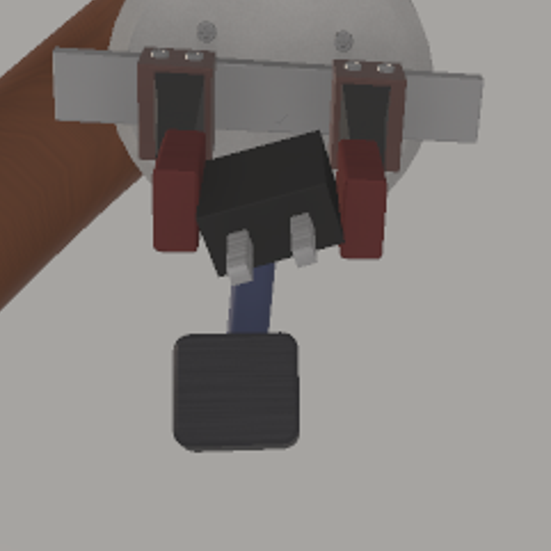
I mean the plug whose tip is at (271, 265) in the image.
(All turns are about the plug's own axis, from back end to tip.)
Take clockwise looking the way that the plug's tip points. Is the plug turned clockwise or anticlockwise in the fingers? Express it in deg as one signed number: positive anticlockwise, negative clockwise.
-19.2
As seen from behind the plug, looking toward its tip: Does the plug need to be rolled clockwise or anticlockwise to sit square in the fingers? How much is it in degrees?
19.2° anticlockwise
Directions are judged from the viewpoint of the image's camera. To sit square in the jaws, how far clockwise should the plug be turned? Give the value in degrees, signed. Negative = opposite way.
+19.2
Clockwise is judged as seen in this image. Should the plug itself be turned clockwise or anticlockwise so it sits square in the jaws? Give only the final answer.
clockwise
